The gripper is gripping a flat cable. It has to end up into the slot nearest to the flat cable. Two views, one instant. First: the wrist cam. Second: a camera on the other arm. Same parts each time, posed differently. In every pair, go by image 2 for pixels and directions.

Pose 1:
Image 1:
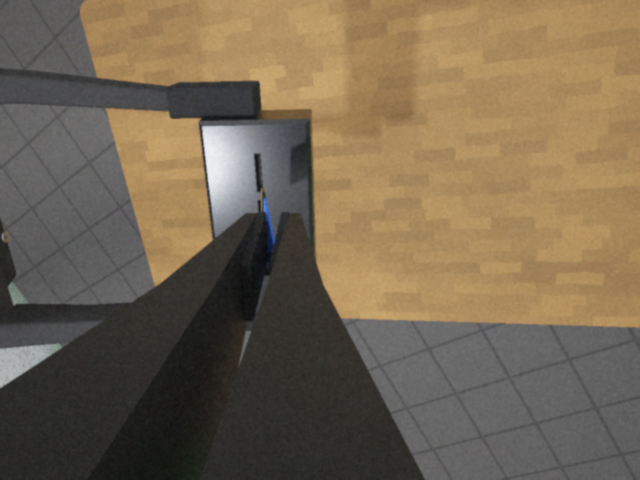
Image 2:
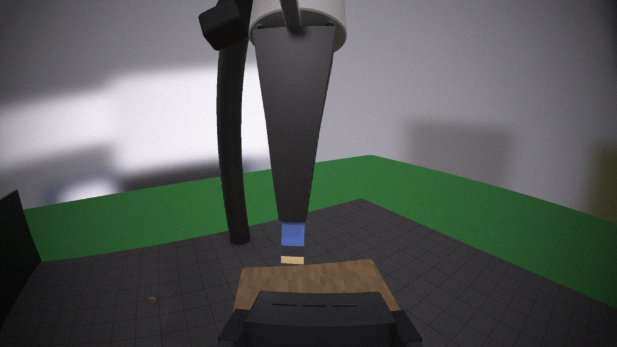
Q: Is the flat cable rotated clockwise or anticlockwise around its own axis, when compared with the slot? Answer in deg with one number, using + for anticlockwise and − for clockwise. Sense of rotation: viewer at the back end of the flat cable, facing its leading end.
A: -4
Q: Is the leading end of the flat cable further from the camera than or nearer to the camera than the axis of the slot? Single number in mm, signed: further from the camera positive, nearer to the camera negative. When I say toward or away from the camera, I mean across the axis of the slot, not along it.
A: 3.3
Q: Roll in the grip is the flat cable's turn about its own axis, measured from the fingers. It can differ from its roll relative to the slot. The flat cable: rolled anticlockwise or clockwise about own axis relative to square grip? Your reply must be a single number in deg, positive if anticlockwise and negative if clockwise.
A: -3
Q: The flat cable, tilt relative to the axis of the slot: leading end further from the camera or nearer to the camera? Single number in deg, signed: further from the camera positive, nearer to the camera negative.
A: -10
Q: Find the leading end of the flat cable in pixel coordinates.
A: (292, 263)
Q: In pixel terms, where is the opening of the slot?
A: (284, 304)

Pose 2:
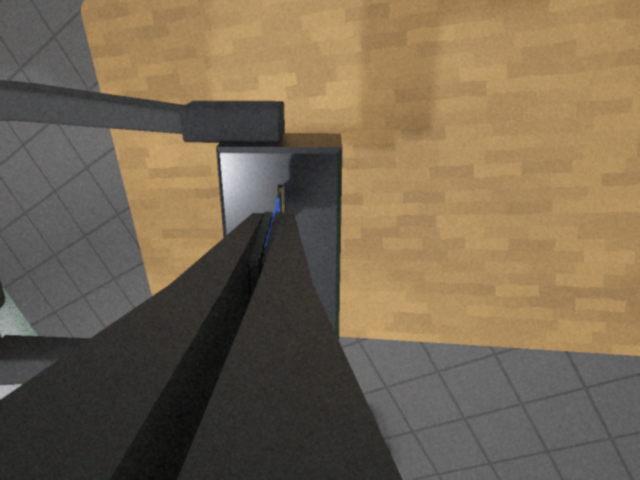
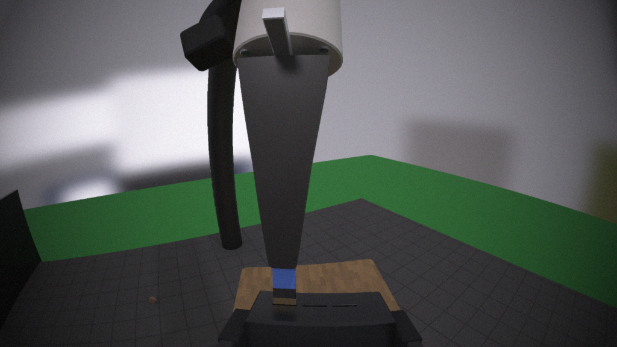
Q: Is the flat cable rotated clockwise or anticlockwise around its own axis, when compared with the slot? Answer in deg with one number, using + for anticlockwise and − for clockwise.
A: 0
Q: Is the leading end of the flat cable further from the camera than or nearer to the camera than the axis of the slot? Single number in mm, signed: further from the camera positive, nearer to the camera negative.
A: 0.0
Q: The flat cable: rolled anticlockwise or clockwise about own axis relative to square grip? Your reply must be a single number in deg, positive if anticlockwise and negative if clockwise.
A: 0
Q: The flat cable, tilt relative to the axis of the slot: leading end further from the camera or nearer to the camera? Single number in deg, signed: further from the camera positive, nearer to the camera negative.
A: 0
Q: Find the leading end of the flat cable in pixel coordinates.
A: (284, 303)
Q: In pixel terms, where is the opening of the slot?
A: (284, 304)

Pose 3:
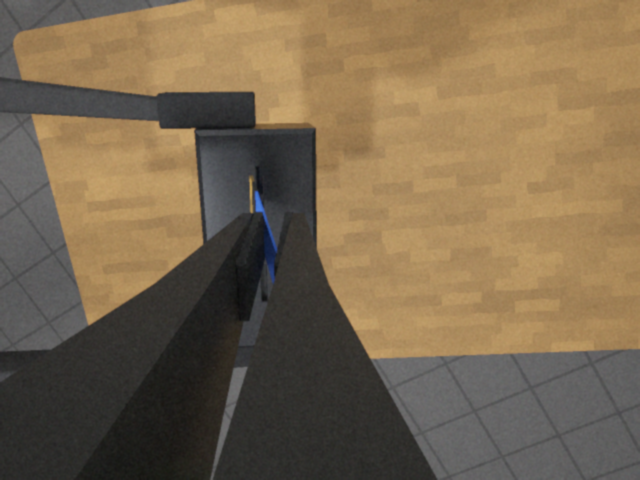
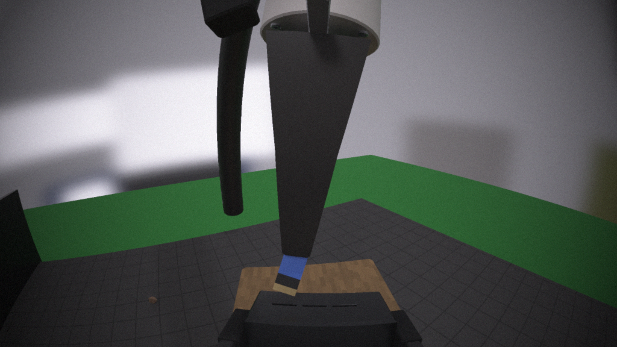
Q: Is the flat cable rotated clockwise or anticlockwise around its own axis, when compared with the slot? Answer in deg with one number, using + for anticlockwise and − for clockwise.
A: 0
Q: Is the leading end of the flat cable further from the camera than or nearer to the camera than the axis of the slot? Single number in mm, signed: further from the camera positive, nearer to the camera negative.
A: -2.8
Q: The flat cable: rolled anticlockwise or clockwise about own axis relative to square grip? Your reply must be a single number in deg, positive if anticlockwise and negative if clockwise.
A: -3
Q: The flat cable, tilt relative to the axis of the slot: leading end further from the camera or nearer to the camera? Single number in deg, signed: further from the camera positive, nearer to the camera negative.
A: -6
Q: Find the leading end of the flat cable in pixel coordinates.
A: (283, 292)
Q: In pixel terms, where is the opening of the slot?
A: (284, 304)

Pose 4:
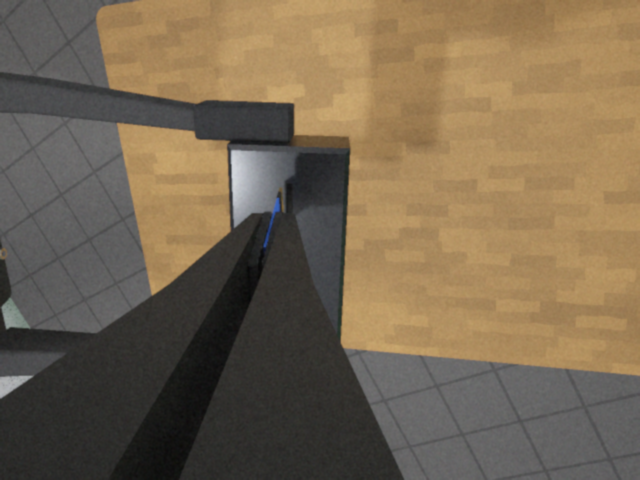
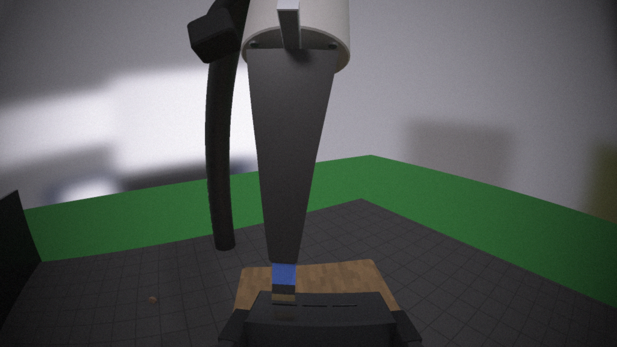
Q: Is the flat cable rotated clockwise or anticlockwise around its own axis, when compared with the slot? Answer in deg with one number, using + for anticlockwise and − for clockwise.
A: 3
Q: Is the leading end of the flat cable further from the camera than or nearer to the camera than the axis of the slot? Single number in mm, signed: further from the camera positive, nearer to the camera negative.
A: -2.0
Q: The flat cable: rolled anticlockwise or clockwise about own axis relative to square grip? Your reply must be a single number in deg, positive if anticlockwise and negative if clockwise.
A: 1
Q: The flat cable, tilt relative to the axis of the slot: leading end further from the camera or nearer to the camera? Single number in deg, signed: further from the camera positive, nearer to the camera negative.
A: -1
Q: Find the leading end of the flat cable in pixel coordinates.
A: (283, 300)
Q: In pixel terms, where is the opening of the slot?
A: (284, 304)

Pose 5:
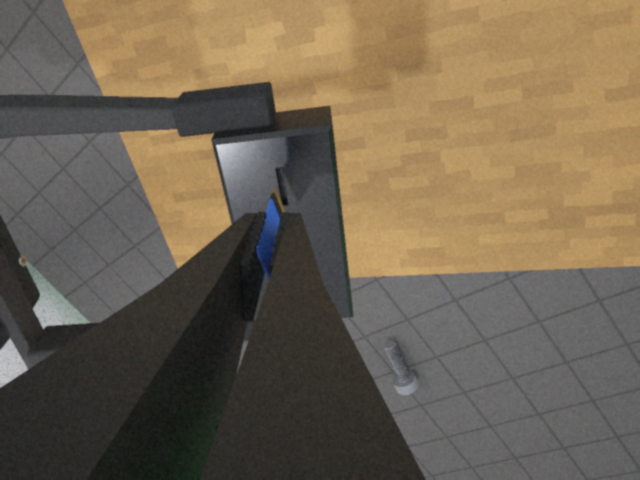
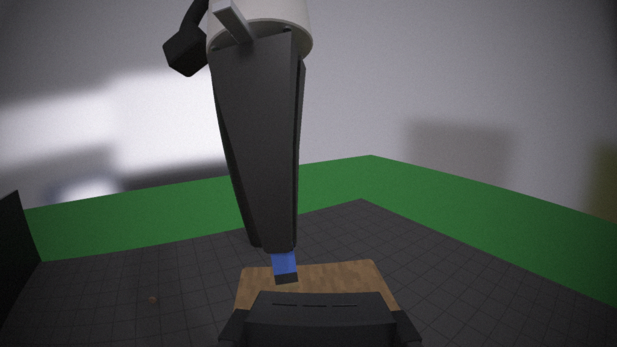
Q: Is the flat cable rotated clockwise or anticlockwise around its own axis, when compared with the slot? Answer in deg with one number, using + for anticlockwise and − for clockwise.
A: 12
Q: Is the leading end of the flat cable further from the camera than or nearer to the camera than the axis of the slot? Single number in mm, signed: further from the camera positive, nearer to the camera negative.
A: -0.2
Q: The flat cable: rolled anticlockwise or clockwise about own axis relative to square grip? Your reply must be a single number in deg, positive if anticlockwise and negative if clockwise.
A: 19
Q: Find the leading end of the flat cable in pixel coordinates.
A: (288, 289)
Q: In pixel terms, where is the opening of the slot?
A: (284, 304)
